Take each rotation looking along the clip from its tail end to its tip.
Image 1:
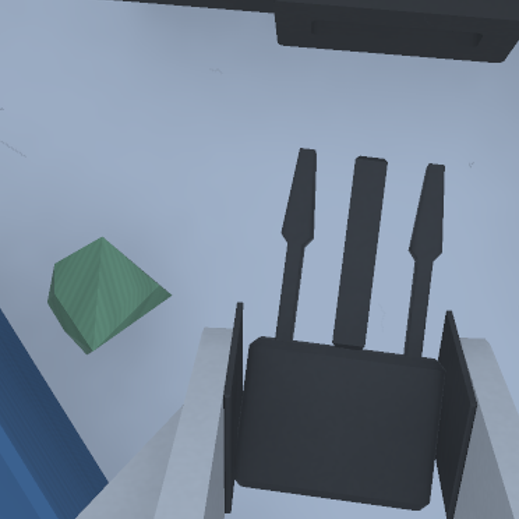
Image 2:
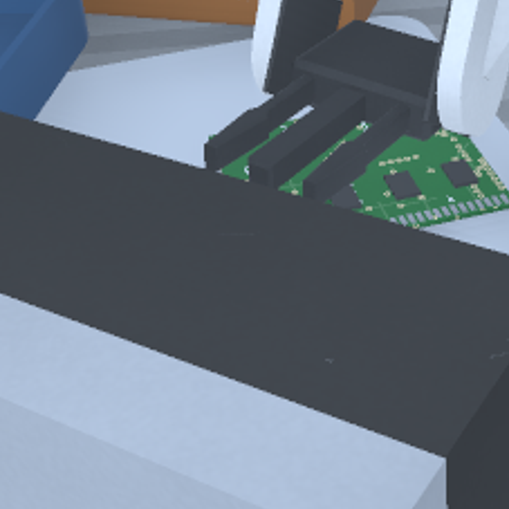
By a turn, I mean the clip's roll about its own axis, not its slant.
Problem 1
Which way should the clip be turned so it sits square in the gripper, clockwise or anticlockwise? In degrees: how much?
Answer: 5 degrees clockwise

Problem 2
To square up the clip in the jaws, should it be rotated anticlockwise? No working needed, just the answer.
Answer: No
